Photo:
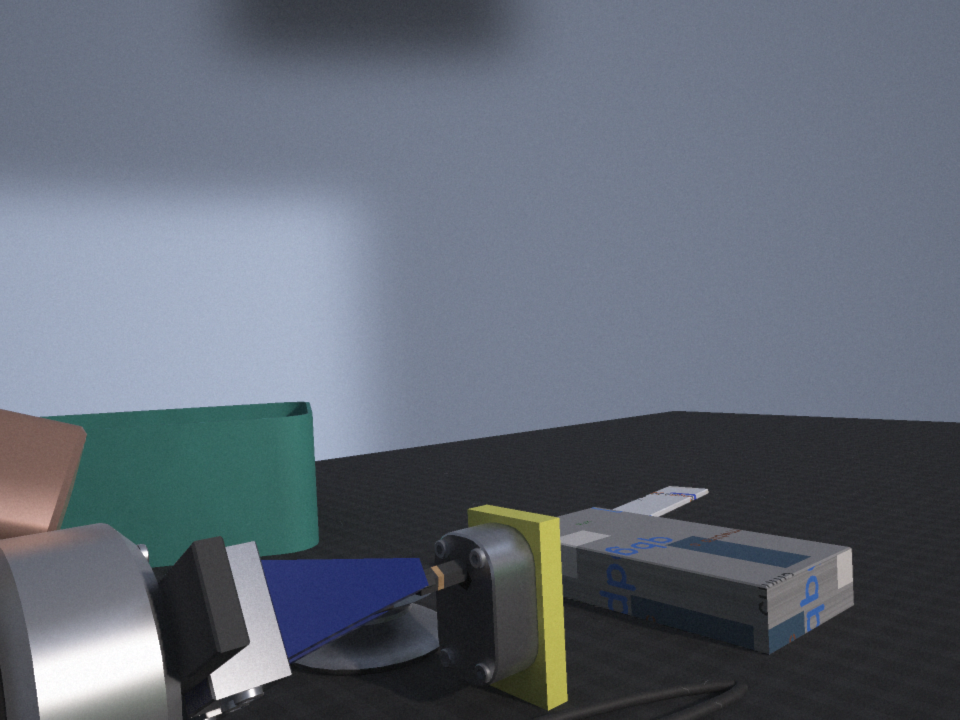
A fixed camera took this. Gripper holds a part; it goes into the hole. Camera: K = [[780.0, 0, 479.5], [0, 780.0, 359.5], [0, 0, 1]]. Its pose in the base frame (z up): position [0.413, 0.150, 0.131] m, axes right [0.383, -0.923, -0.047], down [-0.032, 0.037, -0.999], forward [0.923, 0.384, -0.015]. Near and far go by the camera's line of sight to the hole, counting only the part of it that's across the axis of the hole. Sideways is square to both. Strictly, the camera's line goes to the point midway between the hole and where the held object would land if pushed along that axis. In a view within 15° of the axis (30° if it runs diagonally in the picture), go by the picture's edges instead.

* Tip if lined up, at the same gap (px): (462, 578)
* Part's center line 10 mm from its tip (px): (433, 579)
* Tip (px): (462, 569)
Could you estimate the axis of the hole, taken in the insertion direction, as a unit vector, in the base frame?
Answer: [0.90, -0.44, 0.00]
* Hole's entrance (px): (464, 578)
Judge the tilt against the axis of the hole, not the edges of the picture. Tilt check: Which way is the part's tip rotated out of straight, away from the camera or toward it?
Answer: The tip is rotated 5° toward the camera.
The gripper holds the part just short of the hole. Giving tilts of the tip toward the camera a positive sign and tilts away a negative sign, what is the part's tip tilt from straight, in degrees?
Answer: +5°
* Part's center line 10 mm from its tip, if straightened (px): (435, 577)
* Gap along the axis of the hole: 0.4 mm
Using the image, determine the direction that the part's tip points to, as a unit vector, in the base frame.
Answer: [0.86, -0.50, 0.06]
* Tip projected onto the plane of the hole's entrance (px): (463, 569)
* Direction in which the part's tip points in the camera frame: [0.79, -0.11, 0.60]
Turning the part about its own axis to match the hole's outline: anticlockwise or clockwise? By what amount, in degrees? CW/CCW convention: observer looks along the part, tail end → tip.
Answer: 24° clockwise
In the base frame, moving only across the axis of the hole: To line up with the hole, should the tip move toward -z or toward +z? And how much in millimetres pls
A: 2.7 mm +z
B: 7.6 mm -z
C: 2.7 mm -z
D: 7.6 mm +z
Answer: C
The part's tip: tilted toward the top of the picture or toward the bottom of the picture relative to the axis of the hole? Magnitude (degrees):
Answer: 2° up
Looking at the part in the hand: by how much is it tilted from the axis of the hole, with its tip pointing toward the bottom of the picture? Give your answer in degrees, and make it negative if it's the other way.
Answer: -2
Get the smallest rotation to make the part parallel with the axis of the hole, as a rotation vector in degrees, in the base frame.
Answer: [2, 3, 4]
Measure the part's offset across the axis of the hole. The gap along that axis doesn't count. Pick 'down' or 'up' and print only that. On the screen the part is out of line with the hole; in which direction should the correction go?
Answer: down
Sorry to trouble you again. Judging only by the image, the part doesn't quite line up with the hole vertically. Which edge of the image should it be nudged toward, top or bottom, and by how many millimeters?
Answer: Bottom, 2.5 mm
